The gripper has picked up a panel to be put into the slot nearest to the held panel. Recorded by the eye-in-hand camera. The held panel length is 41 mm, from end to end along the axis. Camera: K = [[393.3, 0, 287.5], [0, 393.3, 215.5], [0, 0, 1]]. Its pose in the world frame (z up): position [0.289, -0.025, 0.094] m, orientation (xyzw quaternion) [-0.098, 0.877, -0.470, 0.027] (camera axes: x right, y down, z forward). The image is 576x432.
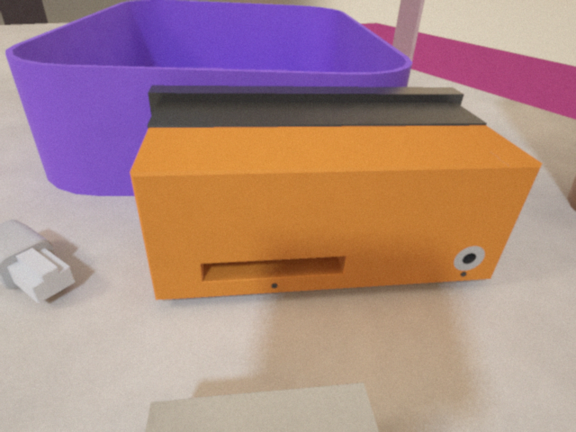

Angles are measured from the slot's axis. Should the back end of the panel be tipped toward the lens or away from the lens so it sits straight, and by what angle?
Away from the lens, 2°

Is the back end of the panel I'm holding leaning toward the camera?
Yes.

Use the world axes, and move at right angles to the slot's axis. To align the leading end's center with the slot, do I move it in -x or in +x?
-x

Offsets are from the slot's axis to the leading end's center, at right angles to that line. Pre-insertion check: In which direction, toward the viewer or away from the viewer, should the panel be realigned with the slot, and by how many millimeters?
Away from the viewer, 3.5 mm

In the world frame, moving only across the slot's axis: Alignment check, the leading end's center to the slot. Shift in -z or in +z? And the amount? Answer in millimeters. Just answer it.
2.8 mm -z

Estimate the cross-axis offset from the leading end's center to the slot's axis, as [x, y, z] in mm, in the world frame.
[-7.1, -2.5, -2.8]

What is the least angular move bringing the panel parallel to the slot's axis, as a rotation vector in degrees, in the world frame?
[-2, -1, 1]

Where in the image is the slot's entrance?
(274, 269)

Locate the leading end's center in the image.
(260, 400)

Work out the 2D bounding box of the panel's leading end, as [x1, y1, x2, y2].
[150, 381, 363, 419]

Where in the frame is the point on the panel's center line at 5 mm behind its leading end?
(261, 424)

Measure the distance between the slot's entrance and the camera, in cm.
12.0 cm

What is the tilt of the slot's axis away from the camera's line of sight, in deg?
42

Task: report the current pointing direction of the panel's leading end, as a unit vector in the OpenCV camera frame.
[-0.11, -0.53, 0.84]

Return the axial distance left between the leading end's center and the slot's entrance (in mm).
43.0

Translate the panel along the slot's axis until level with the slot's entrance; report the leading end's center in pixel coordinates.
(249, 263)
